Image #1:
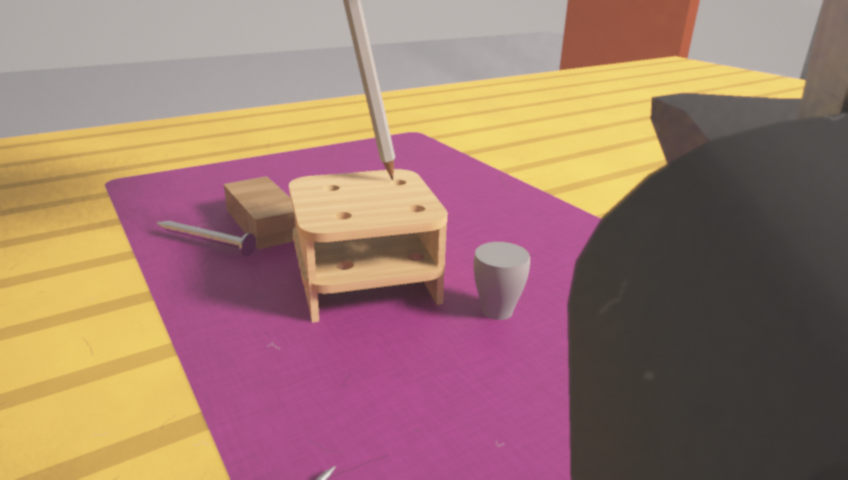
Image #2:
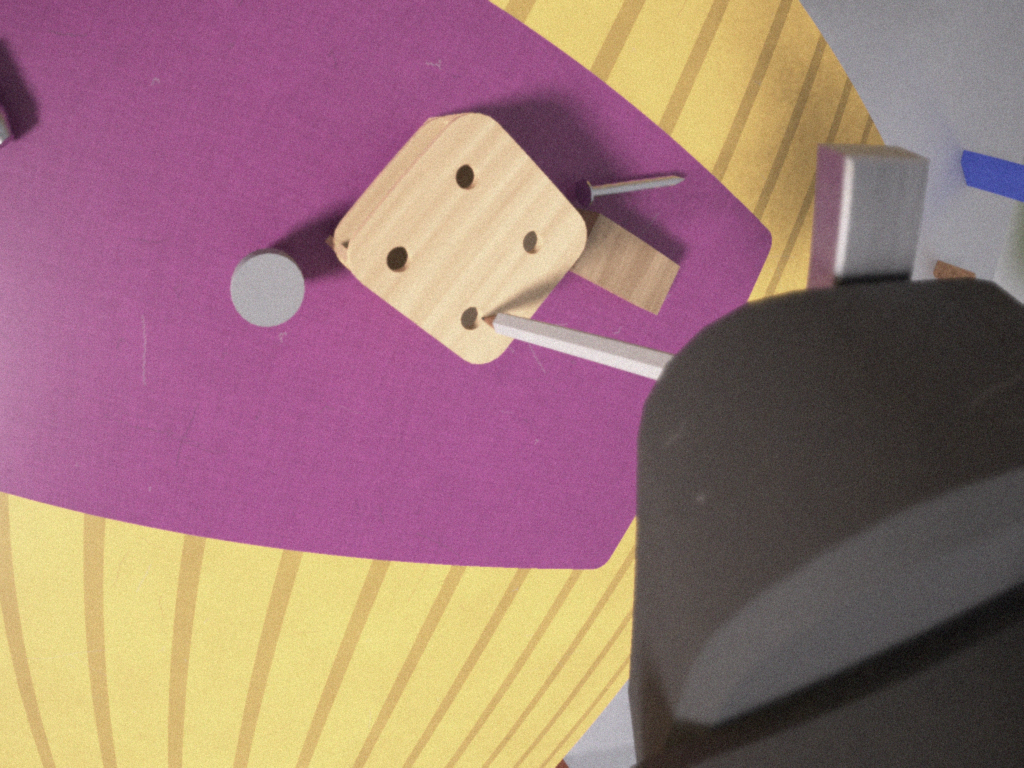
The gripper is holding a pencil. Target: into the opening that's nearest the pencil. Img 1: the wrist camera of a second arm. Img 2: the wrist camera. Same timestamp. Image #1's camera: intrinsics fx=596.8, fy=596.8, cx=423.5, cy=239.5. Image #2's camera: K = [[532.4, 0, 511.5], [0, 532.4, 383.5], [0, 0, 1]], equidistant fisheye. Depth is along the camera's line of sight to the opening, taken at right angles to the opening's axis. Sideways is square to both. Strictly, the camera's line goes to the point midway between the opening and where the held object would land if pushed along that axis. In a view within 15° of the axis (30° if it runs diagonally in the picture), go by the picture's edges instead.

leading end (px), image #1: (392, 180)
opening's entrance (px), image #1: (398, 182)
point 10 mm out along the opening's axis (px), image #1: (398, 162)
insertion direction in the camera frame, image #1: [-0.02, 0.89, 0.45]
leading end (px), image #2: (482, 318)
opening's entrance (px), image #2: (471, 318)
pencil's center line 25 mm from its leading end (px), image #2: (531, 330)
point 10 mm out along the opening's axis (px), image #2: (485, 328)
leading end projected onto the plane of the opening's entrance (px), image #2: (481, 318)
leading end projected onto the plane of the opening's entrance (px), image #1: (392, 180)

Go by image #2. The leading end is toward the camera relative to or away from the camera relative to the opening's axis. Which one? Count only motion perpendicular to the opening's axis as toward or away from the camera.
away

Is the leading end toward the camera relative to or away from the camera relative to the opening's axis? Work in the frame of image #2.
away

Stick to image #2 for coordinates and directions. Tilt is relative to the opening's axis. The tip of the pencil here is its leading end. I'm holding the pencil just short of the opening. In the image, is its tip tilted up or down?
Down

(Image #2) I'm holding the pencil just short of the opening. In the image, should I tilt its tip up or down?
Up

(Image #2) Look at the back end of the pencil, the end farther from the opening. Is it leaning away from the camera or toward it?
Away

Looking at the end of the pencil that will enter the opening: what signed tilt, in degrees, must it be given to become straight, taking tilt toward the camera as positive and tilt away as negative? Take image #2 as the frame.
-3°

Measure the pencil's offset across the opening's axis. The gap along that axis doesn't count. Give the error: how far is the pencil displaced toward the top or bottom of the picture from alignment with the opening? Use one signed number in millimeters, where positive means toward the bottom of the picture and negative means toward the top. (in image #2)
-1.9 mm

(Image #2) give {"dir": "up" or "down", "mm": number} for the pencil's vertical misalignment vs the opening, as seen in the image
{"dir": "up", "mm": 1.9}
